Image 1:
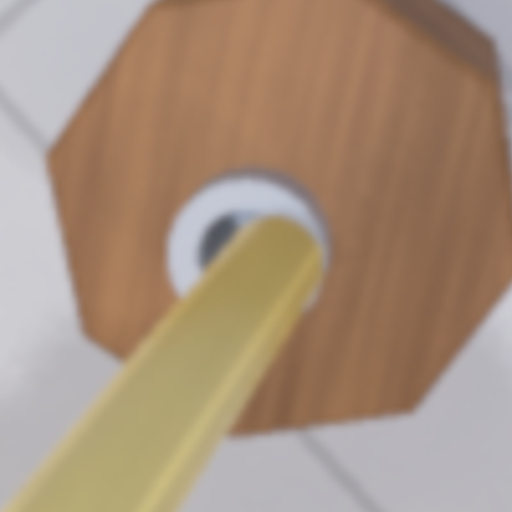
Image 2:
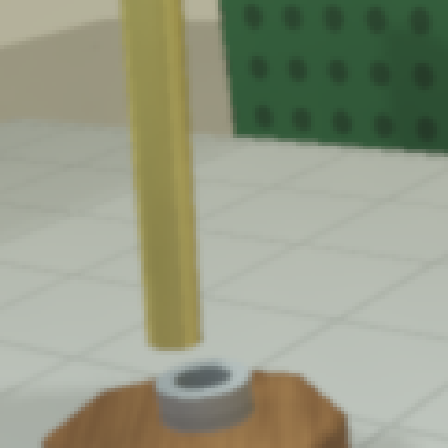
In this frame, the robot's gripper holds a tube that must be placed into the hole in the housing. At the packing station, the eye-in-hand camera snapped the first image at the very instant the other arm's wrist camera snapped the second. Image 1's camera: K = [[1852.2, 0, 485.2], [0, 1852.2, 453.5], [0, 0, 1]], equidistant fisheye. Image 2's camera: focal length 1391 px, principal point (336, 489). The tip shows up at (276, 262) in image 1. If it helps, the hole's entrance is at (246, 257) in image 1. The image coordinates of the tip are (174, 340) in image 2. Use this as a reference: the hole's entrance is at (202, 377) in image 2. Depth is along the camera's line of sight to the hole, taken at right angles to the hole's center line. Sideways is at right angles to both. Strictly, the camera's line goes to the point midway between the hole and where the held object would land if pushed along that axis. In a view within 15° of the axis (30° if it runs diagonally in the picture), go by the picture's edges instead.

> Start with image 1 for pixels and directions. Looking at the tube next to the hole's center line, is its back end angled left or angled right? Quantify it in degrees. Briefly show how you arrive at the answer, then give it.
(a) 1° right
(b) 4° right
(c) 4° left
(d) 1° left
Tip at (276, 262)
50 mm back along its center line: (172, 404)
If it were straight, that would be at (214, 407)
The difference has a component of 39.7 px left
At about 11.36 px/mm, that's 39.7 / 11.36 = 3.5 mm
Its back end leans asin(3.5 / 50) = 4° that way, so its tip points right
Answer: c

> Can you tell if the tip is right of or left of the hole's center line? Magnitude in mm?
3.4 mm right

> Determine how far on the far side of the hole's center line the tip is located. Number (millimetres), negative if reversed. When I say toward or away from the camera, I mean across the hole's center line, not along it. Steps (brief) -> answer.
Image 1: tip at (276, 262), hole at (246, 257)
Image 2: tip at (174, 340), hole at (202, 377)
Let g be the gap along the axis, d the offset away from image 1's camera, and s the offset to the right in image 1
s ≈ 3.4 mm
In image 1 it looks -1.0 mm out along the axis: 0.28 g + 0.96 d - 0.03 s = -1.0
In image 2 it looks 7.6 mm out along the axis: 0.93 g + 0.36 d + 0.12 s = 7.6
Solving: g = 9.1 mm, d = -3.6 mm
Answer: -3.6
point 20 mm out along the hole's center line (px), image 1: (223, 304)
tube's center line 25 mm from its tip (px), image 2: (165, 212)
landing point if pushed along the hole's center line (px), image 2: (181, 385)
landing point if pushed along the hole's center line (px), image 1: (284, 242)

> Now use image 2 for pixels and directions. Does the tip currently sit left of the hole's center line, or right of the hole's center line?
left

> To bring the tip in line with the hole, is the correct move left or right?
right

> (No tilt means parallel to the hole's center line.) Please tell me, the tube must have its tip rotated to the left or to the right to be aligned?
To the right.

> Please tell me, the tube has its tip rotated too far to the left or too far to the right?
Too far to the left.
